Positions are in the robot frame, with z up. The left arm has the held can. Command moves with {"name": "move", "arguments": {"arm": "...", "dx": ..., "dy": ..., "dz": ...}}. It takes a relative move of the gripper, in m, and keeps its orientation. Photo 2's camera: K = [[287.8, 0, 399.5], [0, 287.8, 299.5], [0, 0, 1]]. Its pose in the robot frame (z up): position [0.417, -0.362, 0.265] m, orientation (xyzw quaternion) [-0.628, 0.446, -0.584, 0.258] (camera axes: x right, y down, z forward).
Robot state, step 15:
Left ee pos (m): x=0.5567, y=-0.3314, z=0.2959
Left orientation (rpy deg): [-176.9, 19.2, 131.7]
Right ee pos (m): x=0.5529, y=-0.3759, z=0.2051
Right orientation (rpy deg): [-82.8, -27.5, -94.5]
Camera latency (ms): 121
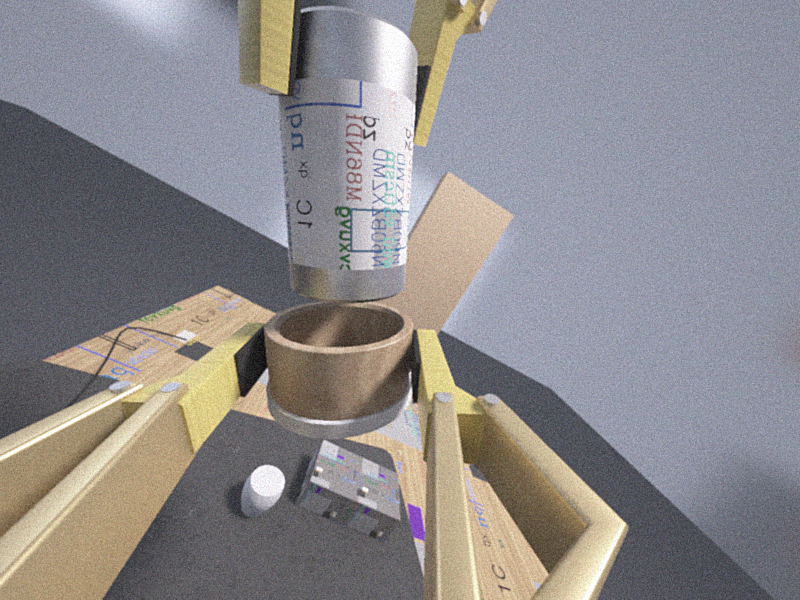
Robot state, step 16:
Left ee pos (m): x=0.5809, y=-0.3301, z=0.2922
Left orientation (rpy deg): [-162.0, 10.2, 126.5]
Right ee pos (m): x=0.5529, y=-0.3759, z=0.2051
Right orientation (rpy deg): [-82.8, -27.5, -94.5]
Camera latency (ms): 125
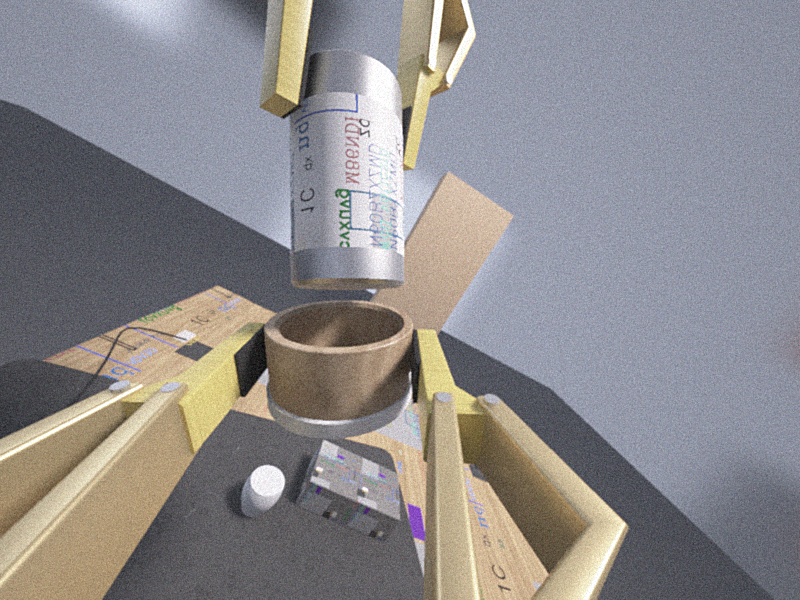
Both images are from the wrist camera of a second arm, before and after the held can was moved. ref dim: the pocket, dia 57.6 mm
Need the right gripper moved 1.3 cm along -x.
{"name": "move", "arguments": {"arm": "right", "dx": -0.0130, "dy": 0.0000, "dz": 0.0000}}
